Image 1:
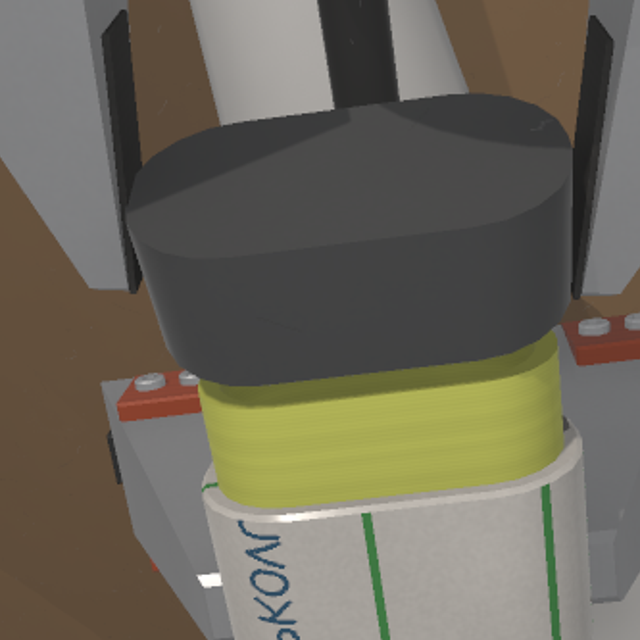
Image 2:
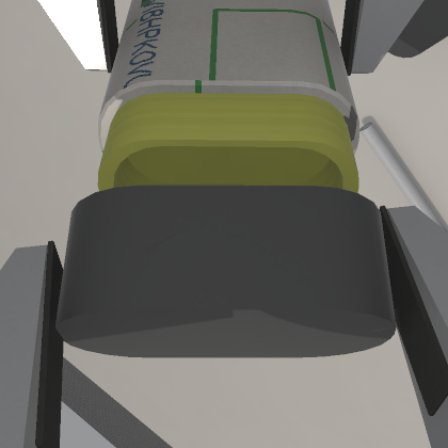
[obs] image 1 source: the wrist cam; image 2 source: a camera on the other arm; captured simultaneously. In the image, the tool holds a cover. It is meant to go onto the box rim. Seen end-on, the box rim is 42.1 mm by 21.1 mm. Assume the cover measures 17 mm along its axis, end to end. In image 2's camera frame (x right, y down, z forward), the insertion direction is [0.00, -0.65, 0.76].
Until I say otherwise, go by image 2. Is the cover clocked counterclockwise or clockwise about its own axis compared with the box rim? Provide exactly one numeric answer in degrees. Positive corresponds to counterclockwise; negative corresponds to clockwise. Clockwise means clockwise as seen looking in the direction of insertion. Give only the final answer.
-0.1
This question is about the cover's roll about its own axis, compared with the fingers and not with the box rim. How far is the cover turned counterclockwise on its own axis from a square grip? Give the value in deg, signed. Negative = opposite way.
+2.2
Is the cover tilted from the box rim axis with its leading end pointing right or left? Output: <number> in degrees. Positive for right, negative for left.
-0.5
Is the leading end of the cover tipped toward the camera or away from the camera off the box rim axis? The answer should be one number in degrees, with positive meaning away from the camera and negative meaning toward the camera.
-19.5
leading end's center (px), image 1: (365, 300)
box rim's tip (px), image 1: (375, 358)
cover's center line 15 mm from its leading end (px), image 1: (348, 189)
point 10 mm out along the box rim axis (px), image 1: (364, 277)
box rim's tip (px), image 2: (228, 191)
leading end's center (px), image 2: (226, 223)
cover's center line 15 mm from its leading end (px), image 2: (226, 320)
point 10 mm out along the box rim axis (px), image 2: (228, 236)
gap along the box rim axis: 7.3 mm
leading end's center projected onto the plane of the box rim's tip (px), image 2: (226, 190)
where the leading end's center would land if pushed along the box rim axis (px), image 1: (373, 358)
